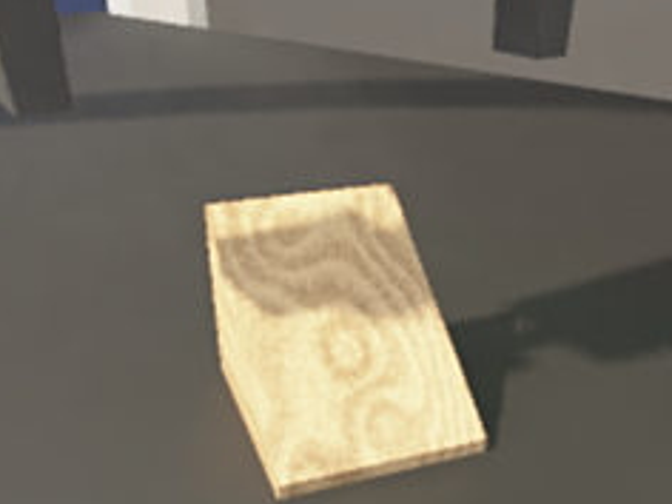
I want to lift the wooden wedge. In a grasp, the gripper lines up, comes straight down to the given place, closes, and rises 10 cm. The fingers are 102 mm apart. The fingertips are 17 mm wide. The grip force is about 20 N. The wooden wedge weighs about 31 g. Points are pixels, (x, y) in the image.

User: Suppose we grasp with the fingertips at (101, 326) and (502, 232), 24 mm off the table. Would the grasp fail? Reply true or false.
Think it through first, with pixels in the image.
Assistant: Way in: clear.
The fingers overlap it by 16 mm from their tips.
Width at the pads: 45 mm
Once gripped, the pads press on it about 5° from head-on.
Weight: about 31 g
Center of mass: (330, 334), 12 mm horizontally from the middle of where it's gripped
The pads can hold that.
Answer: false
